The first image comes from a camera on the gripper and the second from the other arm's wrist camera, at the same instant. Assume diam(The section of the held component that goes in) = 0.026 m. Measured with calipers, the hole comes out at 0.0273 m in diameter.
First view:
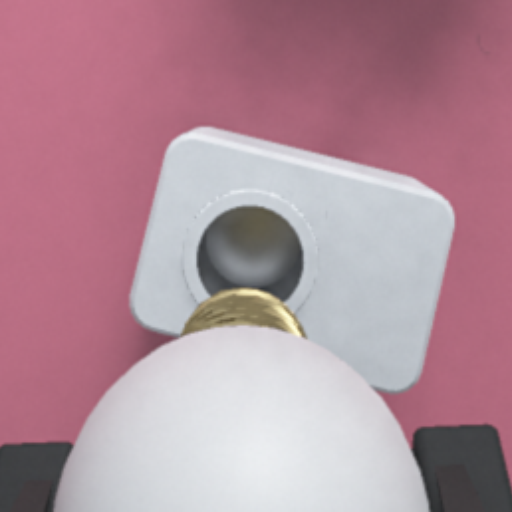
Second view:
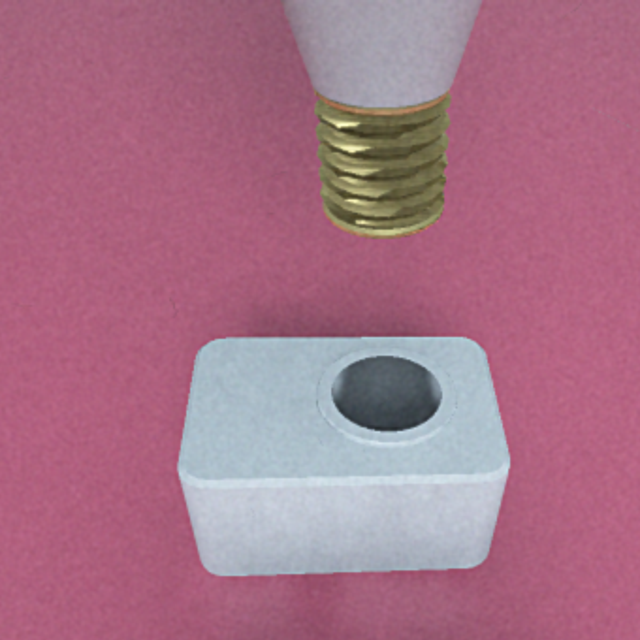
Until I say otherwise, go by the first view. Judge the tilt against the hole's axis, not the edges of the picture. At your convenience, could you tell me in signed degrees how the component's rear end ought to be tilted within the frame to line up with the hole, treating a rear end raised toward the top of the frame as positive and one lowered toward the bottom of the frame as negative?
+2°
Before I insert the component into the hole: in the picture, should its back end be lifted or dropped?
Lifted
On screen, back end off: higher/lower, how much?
Lower, 2°
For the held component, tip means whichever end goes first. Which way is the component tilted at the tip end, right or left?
Left
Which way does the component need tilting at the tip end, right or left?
Right
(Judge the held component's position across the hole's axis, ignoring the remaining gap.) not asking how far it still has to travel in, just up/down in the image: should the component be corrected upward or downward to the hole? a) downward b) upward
b
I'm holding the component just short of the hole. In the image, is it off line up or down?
down
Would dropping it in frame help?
No
